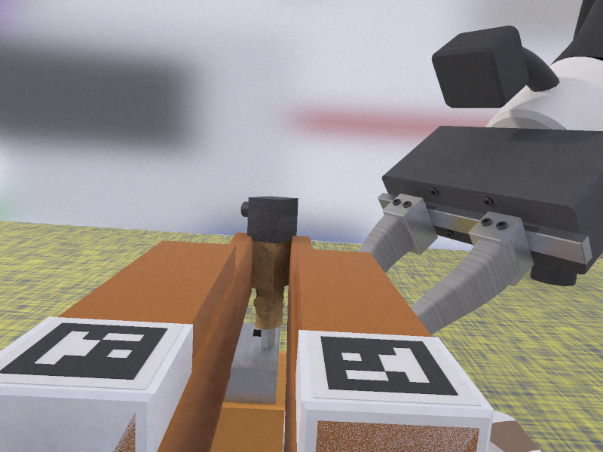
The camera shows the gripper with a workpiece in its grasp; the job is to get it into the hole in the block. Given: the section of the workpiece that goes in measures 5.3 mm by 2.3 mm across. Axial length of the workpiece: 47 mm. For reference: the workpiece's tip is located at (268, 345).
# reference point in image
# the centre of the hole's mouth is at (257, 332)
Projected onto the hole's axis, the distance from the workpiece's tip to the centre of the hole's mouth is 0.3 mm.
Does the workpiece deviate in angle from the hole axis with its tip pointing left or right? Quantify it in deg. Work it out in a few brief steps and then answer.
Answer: Tip at (268, 345)
30 mm back along its center line: (271, 253)
If it were straight, that would be at (273, 254)
The difference has a component of 1.3 px left
At about 3.21 px/mm, that's 1.3 / 3.21 = 0.4 mm
Its tail end leans asin(0.4 / 30) = 1° that way, so its tip points right
Answer: right, 1°
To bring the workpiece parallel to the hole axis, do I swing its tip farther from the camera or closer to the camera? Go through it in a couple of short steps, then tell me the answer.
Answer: If it were straight, the workpiece would be seen about 66° from end-on
It's seen about 69° from end-on
Its tail end leans 69 - 66 = 3° farther from the camera, so its tip points closer to the camera
Answer: farther
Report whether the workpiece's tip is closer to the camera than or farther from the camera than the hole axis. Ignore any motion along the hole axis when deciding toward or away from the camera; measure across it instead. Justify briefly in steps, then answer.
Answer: Tip at (268, 345), hole at (257, 332)
Gap along the axis ≈ 0.3 mm
Pushed straight in, it lands at (267, 346)
Its miss has a component of 12.7 px closer to the camera
Scale that way ≈ 1.22 px/mm
Offset = 12.7 / 1.22 = 10.4 mm
Answer: closer
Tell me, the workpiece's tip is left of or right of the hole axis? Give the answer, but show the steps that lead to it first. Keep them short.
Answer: Tip at (268, 345), hole at (257, 332)
Gap along the axis ≈ 0.3 mm
Pushed straight in, it lands at (267, 346)
Its miss has a component of 10.9 px right
Scale that way ≈ 3.03 px/mm
Offset = 10.9 / 3.03 = 3.6 mm
Answer: right
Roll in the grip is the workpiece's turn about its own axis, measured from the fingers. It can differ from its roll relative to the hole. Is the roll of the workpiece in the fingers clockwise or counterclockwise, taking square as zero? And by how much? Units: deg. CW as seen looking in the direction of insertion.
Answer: Unclear from this view: somewhere between 51° clockwise and 23° clockwise. I'd look again from closer, or from another side.
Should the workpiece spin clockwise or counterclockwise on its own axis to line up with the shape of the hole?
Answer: counterclockwise
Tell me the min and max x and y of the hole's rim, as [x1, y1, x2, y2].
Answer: [252, 329, 262, 336]
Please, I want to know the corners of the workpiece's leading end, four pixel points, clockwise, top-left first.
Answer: (260, 347), (268, 341), (275, 343), (267, 348)
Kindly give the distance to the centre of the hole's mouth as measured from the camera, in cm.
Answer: 16.6 cm
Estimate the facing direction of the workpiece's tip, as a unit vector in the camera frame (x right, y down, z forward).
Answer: [-0.05, 0.99, 0.12]
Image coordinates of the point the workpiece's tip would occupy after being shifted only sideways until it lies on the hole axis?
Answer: (257, 332)
